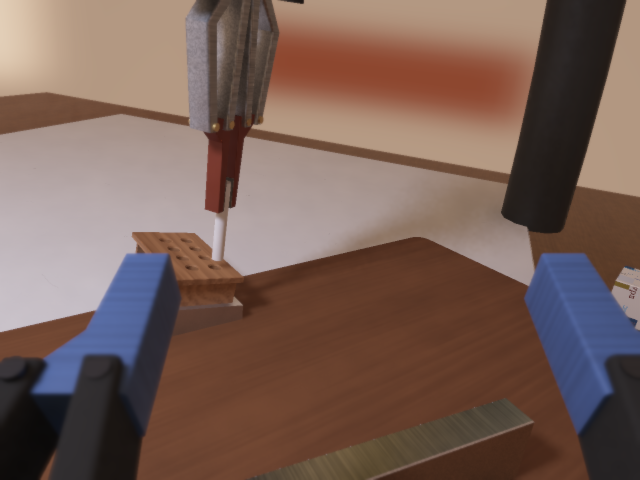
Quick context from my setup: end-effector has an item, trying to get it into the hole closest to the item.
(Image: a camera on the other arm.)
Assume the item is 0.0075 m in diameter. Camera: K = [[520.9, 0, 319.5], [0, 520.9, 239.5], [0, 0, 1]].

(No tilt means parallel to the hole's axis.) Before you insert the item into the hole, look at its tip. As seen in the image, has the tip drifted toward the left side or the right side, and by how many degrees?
The right side, 5 degrees
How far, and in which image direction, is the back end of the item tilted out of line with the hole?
5° to the left
